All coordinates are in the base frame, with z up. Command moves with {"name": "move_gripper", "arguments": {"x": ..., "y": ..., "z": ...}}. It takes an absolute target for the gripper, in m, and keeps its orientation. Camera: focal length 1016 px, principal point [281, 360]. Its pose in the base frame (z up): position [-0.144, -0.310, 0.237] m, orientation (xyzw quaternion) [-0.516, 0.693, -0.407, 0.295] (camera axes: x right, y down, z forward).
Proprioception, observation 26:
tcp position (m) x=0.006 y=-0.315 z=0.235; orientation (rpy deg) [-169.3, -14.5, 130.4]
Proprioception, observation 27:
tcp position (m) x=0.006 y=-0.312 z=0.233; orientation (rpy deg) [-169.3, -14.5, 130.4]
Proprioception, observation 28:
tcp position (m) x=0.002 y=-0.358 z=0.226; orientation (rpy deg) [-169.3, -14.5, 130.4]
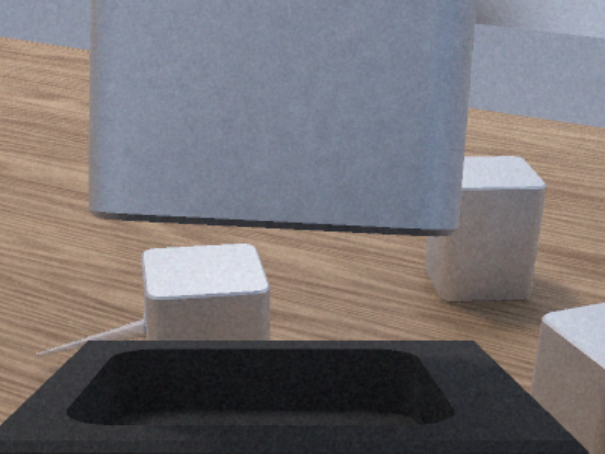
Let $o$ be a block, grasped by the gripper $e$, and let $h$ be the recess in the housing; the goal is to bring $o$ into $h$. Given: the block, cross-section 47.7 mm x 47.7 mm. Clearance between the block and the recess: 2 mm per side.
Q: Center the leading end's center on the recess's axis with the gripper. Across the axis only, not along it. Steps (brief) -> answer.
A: Now at x=0.002 y=-0.358 z=0.226
Move by x=0.001 y=0.002 z=0.000
x: 0.002 + 0.001 = 0.003
y: -0.358 + 0.002 = -0.356
z: 0.226 + 0.000 = 0.226
Answer: {"name": "move_gripper", "arguments": {"x": 0.003, "y": -0.356, "z": 0.226}}
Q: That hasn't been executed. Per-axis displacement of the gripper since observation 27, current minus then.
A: x=-0.004 y=-0.046 z=-0.007
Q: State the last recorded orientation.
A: [-169.3, -14.5, 130.4]
